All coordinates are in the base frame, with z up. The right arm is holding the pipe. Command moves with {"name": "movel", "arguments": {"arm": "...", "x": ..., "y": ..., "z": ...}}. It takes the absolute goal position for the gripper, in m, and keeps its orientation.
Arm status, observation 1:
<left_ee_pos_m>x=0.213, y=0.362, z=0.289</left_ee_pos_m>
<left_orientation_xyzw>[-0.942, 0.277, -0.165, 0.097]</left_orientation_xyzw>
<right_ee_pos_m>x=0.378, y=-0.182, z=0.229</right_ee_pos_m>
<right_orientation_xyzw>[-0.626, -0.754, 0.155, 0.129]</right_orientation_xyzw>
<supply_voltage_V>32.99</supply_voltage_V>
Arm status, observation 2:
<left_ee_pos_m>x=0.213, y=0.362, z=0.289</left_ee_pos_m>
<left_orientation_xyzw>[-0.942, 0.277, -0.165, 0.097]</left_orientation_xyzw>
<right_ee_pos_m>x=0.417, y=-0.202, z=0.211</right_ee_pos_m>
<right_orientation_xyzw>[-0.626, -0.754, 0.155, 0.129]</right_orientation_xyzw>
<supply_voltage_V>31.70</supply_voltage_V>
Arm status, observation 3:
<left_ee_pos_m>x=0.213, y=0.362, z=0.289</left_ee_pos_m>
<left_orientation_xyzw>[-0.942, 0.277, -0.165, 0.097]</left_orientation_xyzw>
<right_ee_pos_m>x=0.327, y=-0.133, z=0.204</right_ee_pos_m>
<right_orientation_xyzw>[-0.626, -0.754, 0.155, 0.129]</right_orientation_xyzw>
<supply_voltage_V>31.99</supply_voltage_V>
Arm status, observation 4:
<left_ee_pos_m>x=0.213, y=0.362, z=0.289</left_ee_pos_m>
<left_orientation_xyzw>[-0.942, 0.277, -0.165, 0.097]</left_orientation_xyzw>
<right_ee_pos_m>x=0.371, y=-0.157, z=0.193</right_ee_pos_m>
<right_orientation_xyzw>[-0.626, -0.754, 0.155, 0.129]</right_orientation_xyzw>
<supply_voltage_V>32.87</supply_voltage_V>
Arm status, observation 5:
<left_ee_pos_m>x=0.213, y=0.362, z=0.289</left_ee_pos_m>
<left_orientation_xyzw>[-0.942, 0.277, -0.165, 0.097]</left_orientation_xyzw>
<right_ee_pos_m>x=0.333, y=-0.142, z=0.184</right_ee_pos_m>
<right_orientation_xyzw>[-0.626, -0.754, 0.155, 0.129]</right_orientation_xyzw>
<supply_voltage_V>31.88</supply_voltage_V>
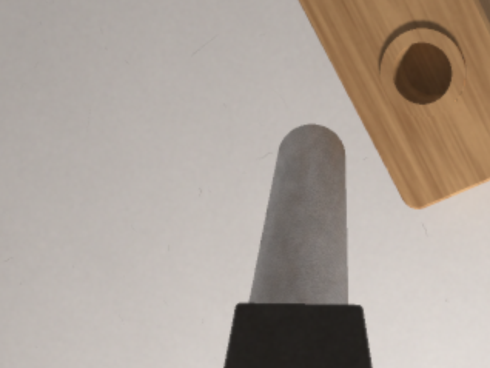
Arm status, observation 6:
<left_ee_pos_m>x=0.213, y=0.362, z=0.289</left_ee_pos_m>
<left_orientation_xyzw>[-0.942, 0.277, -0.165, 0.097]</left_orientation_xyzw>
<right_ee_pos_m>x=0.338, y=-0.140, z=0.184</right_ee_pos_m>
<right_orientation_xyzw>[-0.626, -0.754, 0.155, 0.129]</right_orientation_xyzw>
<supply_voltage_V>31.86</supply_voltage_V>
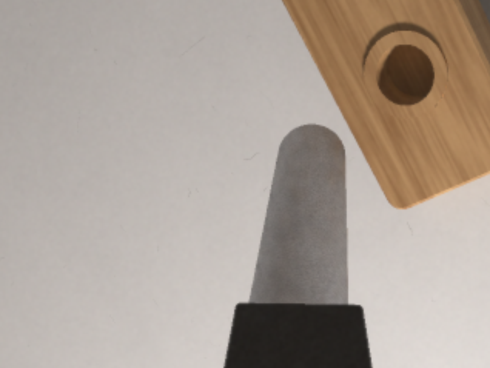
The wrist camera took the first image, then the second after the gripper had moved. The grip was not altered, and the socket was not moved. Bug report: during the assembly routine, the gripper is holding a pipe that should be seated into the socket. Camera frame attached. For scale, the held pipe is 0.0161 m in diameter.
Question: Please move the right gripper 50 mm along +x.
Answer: {"name": "movel", "arguments": {"arm": "right", "x": 0.388, "y": -0.140, "z": 0.184}}
